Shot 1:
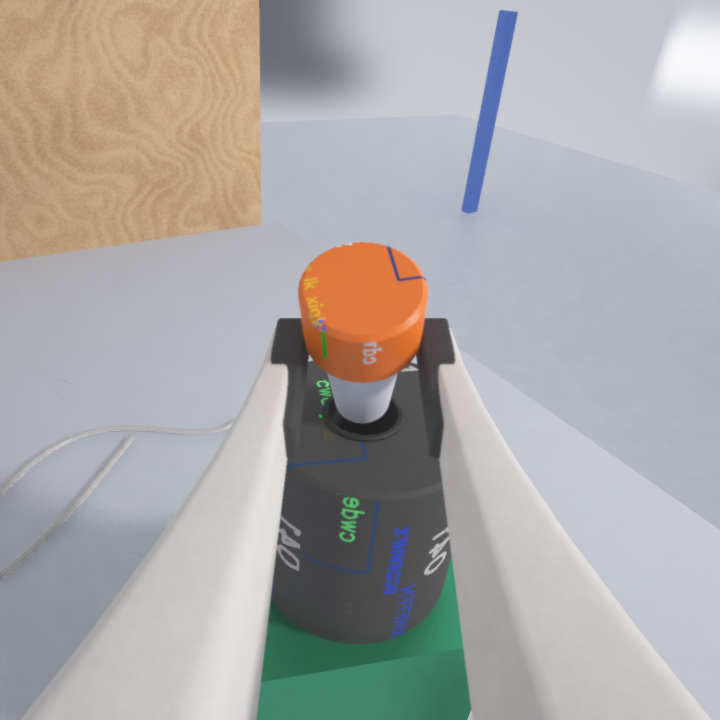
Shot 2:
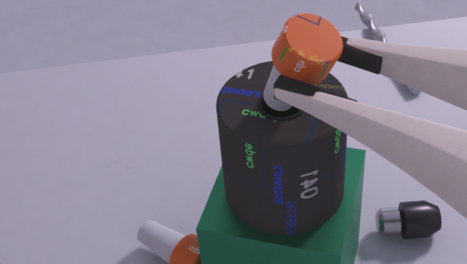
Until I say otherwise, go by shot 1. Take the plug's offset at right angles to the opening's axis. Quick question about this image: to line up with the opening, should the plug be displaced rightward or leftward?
It should be displaced rightward.
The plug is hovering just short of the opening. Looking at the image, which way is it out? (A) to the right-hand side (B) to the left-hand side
B
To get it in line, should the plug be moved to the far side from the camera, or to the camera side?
To the camera side, 1 mm.
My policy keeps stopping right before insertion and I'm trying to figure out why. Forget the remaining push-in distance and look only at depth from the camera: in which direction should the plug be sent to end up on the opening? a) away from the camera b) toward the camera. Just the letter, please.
b
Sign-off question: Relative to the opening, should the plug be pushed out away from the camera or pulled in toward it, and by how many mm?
In toward the camera, 1 mm
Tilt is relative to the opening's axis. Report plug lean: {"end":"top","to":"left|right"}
{"end":"top","to":"left"}
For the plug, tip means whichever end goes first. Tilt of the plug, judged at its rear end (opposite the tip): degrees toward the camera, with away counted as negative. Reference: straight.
24°
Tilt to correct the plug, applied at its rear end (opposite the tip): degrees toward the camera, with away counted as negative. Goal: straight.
-24°
